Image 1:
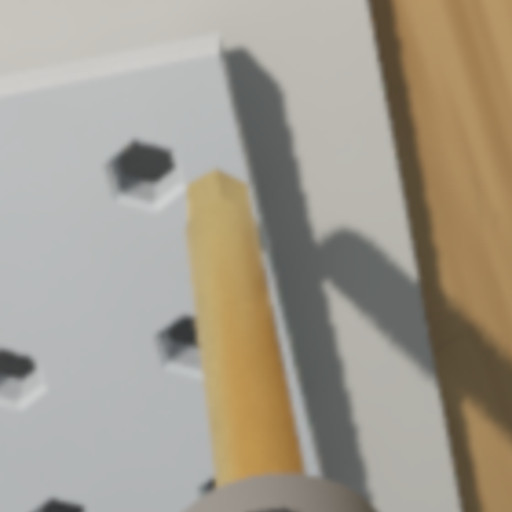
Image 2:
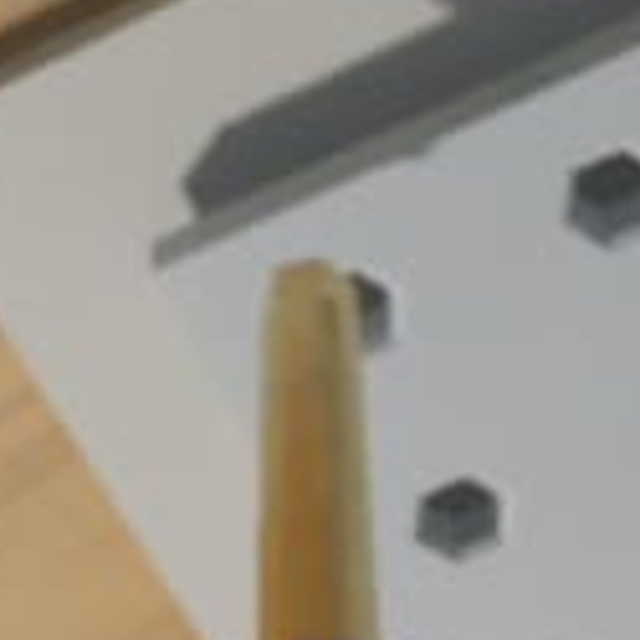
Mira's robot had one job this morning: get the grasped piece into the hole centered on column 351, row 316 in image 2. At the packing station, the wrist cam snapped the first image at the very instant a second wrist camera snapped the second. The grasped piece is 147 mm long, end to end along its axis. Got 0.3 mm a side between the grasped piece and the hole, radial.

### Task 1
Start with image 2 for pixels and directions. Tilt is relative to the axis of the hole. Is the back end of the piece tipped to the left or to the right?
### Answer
left
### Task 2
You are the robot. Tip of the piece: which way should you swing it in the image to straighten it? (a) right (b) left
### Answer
b
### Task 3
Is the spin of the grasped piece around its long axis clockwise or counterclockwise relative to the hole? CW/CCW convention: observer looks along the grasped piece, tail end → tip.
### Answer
clockwise
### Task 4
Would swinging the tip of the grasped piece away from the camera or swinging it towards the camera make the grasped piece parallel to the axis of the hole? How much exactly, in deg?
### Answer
towards, 4.8°
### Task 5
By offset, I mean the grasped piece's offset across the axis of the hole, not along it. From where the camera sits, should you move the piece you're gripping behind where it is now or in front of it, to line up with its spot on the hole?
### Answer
Behind
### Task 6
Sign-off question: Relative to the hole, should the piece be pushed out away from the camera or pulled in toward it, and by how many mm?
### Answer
Out away from the camera, 10 mm
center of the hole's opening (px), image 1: [145, 176]
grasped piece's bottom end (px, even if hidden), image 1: [216, 197]
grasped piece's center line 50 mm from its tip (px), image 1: [248, 399]
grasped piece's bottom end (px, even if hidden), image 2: [308, 296]
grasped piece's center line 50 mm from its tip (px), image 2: [315, 558]
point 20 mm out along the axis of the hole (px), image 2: [364, 418]
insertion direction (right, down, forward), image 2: [0.00, -0.56, 0.83]
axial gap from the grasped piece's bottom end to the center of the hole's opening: 0.012 m
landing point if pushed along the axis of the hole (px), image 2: [302, 238]
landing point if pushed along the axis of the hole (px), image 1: [217, 158]
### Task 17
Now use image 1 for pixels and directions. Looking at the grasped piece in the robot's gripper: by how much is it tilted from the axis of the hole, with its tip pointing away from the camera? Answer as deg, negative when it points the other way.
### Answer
+1.3
